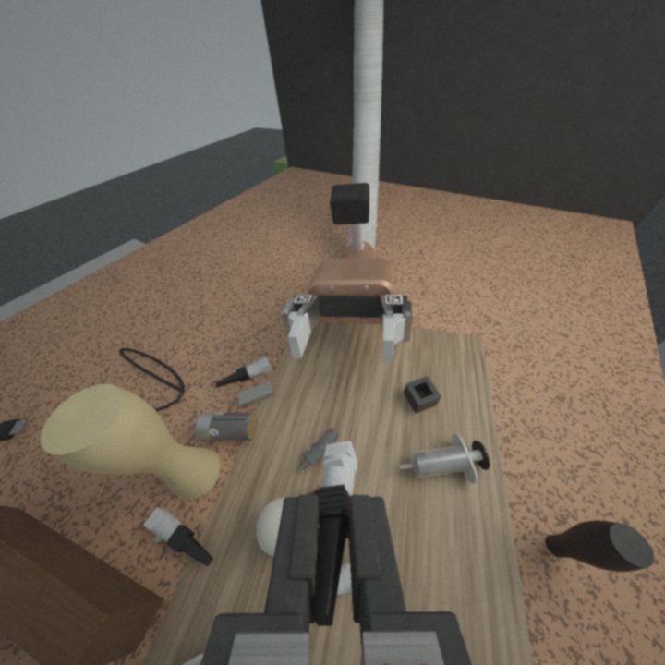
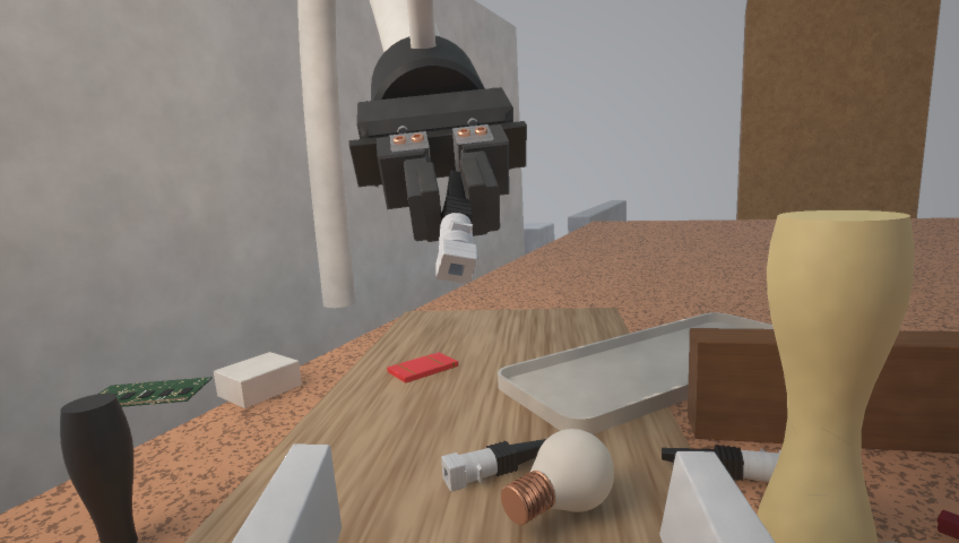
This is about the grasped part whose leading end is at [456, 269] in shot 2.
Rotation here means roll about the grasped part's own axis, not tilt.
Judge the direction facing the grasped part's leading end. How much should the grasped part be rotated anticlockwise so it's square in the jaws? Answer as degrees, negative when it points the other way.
17
